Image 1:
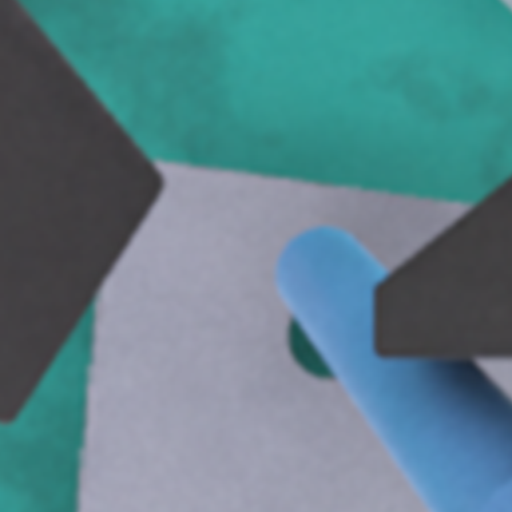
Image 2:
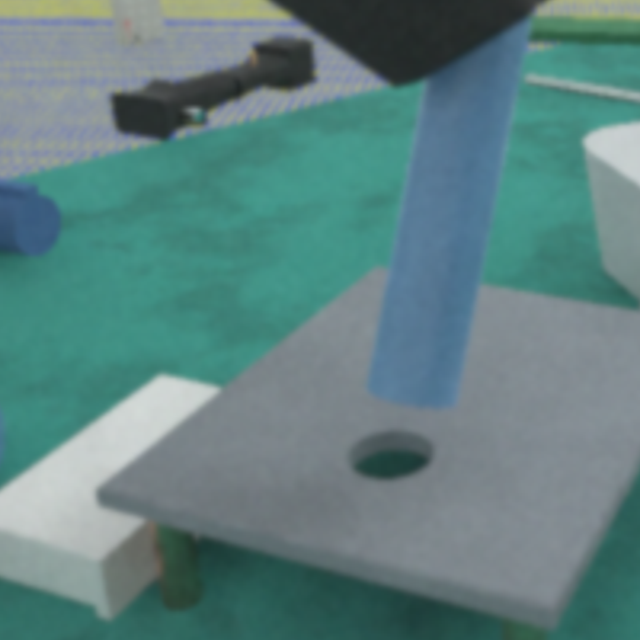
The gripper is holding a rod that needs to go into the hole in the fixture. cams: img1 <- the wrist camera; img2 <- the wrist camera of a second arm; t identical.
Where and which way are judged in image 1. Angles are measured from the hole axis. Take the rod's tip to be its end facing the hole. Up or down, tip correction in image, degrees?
Down 20°

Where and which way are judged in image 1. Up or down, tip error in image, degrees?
Up 20°

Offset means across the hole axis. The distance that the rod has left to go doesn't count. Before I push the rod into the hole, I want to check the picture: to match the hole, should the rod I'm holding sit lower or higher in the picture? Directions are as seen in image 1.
lower

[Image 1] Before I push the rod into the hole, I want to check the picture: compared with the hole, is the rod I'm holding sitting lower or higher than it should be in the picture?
higher

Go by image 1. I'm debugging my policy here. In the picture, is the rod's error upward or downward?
Upward

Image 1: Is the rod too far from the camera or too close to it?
Too close to the camera, by 5.2 mm.

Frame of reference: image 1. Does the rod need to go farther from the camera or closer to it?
Farther from the camera, by 5.2 mm.

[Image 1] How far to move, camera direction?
5.2 mm away from the camera.

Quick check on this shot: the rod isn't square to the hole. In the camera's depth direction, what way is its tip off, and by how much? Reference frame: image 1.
Away from the camera, 9°
